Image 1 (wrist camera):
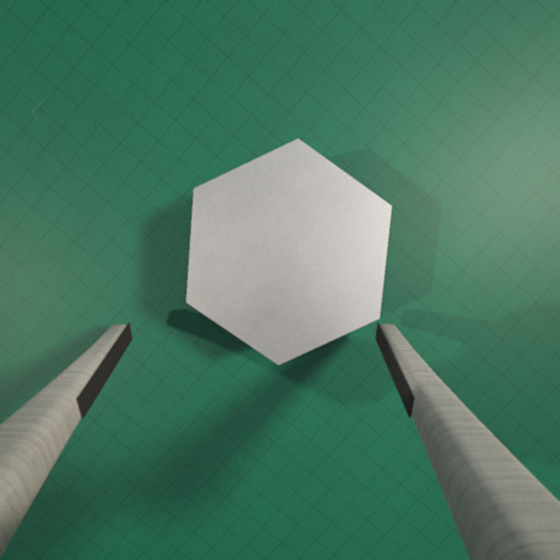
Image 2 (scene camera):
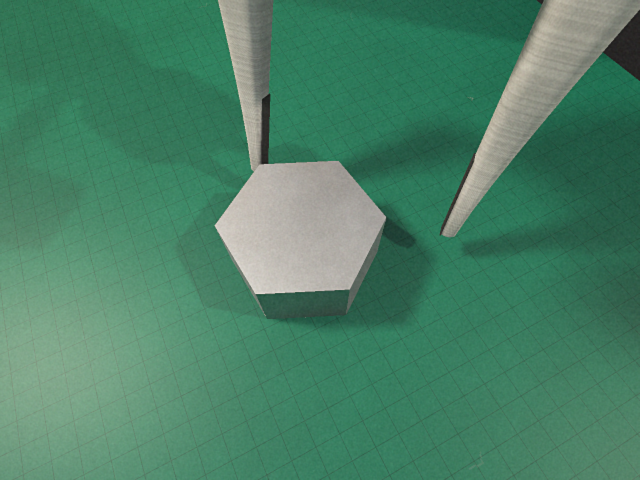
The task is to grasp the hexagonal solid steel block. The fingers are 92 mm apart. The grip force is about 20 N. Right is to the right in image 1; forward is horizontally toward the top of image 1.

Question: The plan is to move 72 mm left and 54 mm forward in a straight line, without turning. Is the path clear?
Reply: No
